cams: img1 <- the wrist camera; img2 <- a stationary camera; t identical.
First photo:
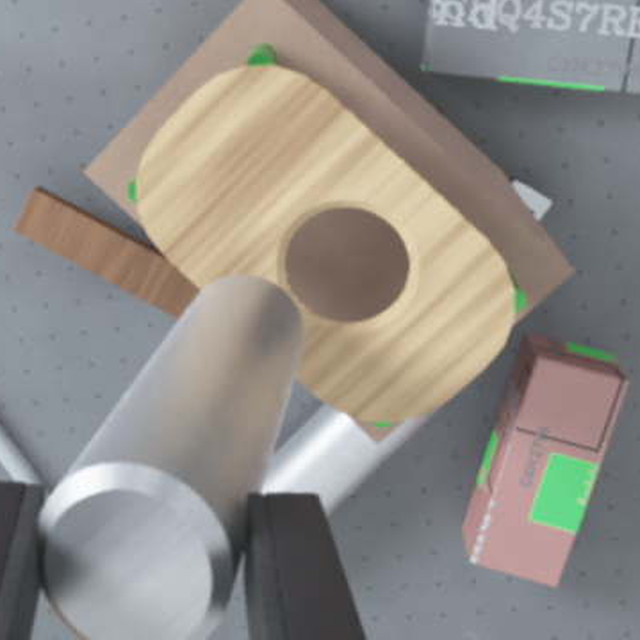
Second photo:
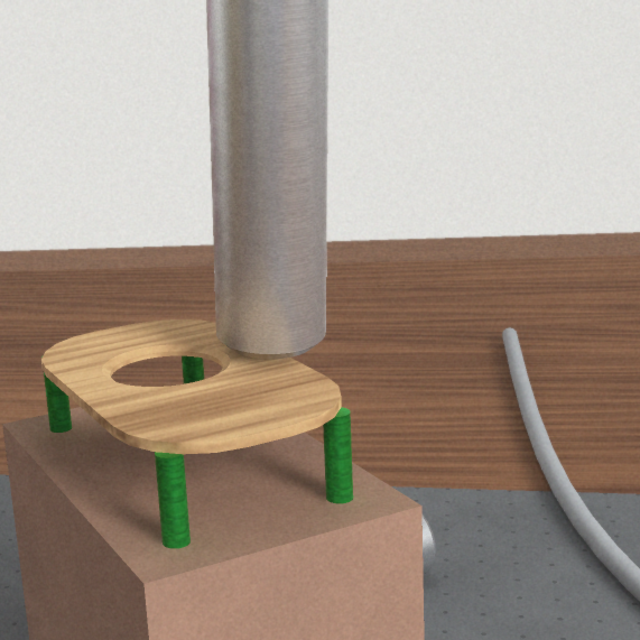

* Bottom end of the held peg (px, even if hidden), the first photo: x=246, y=329
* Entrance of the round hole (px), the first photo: x=346, y=268
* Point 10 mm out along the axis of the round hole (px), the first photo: x=348, y=286
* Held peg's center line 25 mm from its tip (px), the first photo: x=224, y=373
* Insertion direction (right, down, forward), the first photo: [0.16, -0.19, 0.97]
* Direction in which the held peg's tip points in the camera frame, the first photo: [0.24, -0.10, 0.97]
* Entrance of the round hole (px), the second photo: x=165, y=364
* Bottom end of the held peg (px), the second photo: x=270, y=340
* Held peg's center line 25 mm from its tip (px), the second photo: x=269, y=225
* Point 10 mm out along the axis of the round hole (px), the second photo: x=162, y=317
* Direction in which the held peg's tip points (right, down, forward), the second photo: [0.05, 0.92, 0.39]
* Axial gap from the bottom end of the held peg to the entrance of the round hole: 2.3 mm
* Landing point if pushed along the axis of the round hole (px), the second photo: x=271, y=350
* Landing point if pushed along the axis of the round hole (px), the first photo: x=247, y=325
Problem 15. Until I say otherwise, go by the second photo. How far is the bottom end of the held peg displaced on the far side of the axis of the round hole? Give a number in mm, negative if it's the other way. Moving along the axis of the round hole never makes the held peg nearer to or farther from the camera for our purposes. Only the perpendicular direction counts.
4.3
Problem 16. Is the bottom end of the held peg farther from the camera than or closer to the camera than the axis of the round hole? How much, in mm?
4.3 mm farther
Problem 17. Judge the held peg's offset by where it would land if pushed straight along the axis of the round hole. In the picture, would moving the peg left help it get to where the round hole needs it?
Yes
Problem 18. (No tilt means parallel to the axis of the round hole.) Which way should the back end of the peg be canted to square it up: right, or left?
It should be canted left.
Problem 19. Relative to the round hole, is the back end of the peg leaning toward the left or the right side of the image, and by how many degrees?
Toward the right side, 2 degrees
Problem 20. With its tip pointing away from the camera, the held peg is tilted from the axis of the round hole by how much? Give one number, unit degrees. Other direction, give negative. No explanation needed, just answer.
6
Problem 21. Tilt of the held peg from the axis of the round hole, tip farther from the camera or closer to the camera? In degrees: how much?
6° farther
